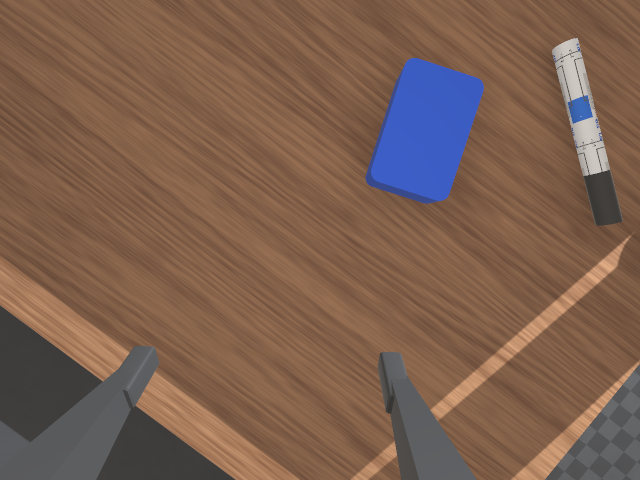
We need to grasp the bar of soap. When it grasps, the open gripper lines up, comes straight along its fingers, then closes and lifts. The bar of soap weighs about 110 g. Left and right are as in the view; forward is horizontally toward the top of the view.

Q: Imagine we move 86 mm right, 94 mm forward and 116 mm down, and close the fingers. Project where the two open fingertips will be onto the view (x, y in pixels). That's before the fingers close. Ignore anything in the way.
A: [351, 166] and [466, 169]

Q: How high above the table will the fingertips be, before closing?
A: 17 mm

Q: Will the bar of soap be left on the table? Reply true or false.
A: false

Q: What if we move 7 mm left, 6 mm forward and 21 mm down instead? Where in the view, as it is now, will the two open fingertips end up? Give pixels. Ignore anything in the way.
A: [165, 323] and [354, 327]

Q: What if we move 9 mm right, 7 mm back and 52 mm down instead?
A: [222, 330] and [377, 334]
